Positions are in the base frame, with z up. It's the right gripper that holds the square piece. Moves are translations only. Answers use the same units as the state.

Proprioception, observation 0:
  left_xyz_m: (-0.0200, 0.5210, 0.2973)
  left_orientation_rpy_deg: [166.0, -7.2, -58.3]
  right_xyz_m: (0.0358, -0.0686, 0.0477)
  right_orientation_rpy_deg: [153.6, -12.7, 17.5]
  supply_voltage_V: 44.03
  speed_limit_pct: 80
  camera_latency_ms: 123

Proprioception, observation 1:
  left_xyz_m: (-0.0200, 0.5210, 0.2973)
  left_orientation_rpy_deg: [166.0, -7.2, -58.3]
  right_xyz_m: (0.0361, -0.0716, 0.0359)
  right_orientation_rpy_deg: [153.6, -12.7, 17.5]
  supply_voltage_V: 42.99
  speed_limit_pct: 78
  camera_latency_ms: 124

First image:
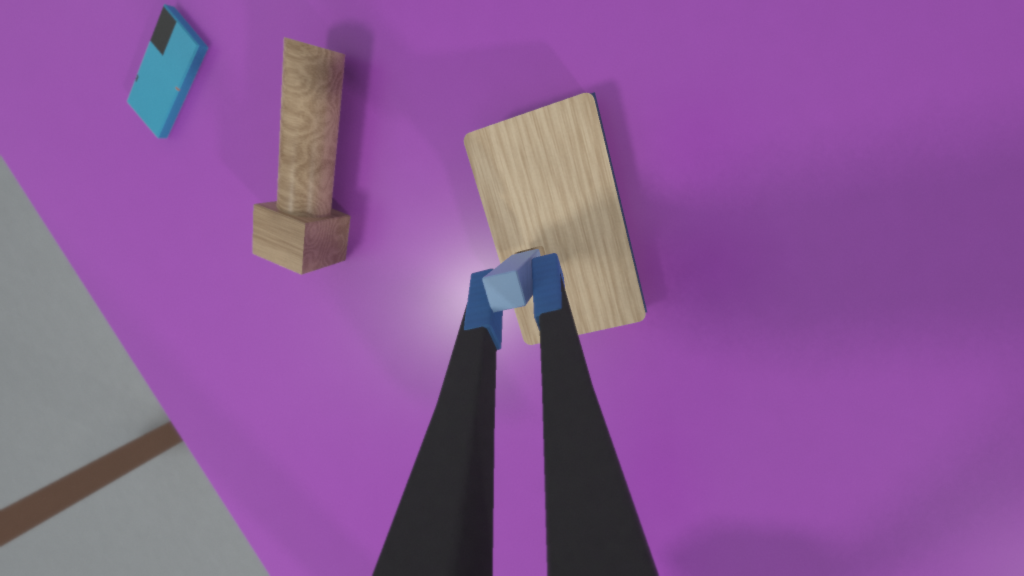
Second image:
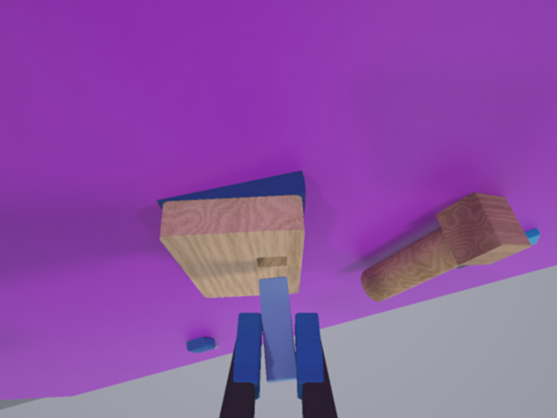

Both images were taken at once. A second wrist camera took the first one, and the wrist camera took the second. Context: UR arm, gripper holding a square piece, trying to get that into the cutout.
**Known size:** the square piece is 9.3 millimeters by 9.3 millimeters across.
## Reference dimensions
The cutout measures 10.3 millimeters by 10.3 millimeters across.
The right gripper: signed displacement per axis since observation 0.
(0.0003, -0.0030, -0.0118)
